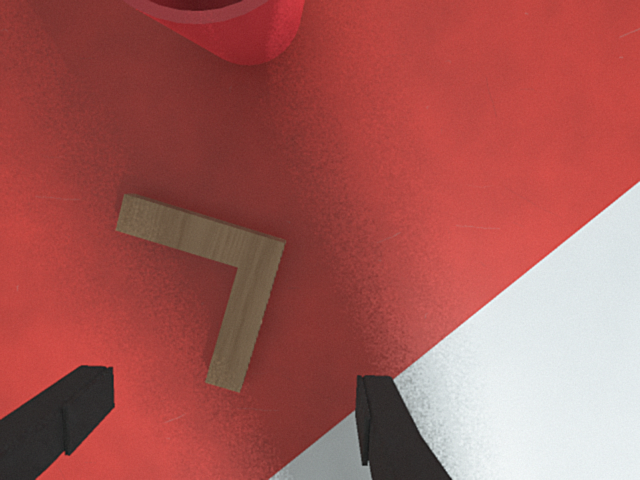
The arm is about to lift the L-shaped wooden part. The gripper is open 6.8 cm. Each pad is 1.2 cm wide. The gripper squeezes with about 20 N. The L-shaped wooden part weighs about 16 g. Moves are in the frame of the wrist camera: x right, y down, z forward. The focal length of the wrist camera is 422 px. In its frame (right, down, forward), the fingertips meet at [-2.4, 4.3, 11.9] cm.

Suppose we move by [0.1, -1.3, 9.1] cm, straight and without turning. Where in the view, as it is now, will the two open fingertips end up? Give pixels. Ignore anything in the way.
[204, 297] and [341, 302]

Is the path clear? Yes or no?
Yes
